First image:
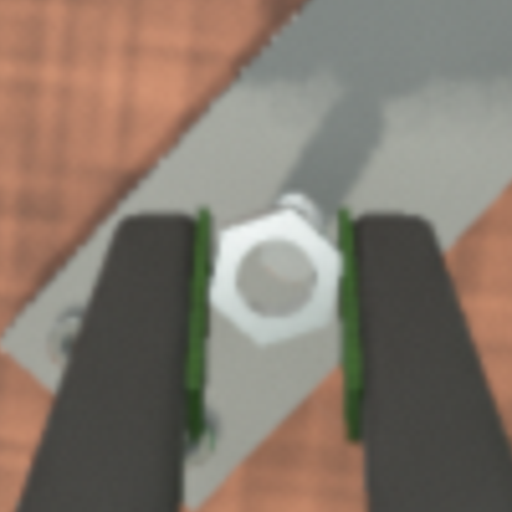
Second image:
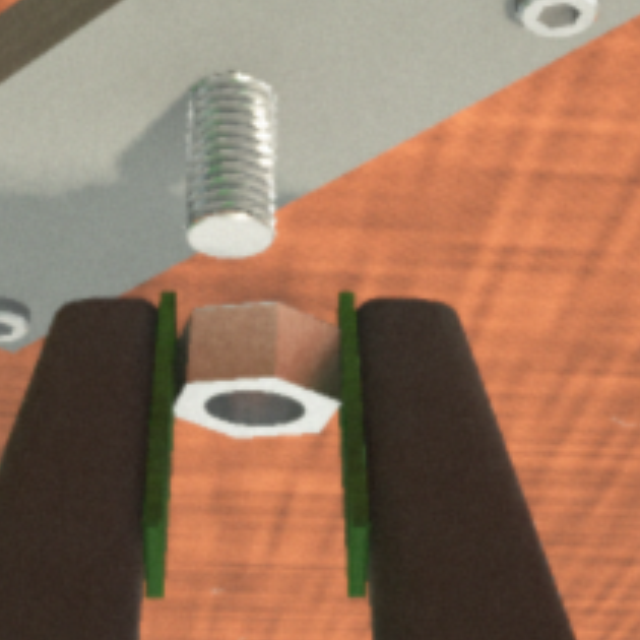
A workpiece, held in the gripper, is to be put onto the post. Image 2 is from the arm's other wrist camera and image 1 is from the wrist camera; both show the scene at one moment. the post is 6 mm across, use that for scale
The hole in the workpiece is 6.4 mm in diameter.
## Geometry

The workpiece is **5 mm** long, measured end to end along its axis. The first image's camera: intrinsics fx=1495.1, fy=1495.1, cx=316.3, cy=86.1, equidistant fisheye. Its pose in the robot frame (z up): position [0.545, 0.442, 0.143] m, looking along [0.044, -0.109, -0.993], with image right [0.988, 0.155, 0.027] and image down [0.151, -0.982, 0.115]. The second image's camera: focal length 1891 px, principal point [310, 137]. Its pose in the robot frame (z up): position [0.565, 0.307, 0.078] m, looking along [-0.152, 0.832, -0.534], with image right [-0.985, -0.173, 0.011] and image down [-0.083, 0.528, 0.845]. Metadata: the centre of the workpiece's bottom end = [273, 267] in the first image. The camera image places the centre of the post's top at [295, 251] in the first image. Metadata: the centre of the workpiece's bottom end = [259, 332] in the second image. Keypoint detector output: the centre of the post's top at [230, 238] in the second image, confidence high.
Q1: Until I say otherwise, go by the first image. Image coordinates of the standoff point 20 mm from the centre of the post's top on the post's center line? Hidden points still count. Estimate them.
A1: [298, 312]
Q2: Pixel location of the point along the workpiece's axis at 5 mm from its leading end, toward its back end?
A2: [276, 278]
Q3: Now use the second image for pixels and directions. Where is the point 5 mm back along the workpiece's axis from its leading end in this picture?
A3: [254, 407]
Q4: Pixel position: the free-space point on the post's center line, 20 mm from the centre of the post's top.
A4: [226, 532]
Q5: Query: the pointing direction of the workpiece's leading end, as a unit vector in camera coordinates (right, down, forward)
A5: [0.04, -0.88, 0.48]
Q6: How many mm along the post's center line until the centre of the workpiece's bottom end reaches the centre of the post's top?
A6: 6.7 mm
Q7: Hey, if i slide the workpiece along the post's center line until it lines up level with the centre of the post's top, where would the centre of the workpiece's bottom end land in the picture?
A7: [259, 239]
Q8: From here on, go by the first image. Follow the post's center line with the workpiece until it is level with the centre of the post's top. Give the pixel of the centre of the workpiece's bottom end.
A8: [273, 249]
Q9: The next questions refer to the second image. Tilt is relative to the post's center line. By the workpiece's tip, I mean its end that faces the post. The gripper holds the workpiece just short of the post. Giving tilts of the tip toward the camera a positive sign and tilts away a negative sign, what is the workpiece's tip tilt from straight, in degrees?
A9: +3.7°
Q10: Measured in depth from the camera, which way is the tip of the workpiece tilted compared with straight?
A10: Toward the camera
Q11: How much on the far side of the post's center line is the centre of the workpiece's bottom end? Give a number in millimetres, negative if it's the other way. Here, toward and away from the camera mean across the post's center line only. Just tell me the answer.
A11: +0.2
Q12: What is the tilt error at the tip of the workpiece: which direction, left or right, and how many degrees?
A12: Right, 2.8°
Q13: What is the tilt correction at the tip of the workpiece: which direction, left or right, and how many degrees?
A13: Left, 2.8°
